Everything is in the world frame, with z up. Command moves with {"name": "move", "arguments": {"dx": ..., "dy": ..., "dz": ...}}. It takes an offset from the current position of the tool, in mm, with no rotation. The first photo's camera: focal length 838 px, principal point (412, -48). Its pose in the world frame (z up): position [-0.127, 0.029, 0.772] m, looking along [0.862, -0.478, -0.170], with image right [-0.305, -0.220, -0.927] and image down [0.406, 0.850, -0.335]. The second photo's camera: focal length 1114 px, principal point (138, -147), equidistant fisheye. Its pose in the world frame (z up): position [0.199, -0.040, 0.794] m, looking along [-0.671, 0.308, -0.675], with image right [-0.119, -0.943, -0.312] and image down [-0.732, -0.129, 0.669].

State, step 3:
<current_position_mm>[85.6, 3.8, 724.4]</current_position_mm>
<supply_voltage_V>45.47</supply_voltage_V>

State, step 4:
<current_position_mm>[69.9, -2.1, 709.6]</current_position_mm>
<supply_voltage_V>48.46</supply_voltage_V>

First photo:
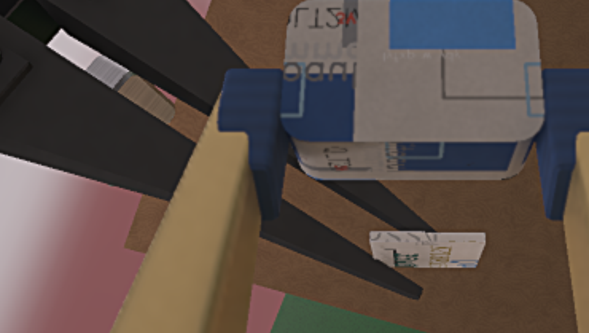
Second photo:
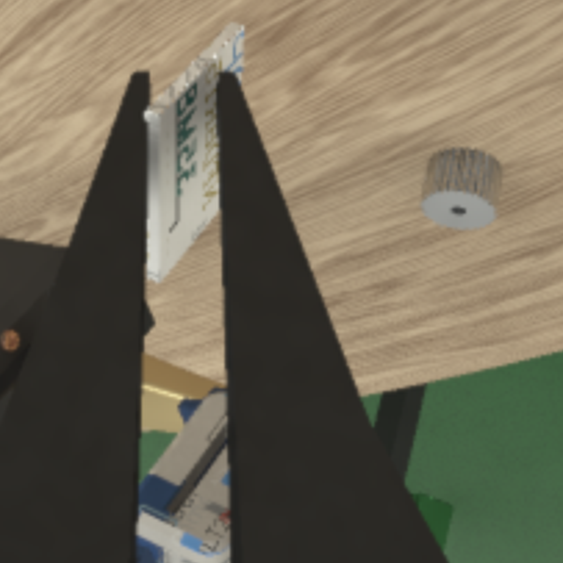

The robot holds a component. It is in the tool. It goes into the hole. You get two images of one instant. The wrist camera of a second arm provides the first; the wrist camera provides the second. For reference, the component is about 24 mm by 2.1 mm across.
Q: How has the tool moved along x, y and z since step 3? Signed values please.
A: [-15.7, -5.9, -14.8]
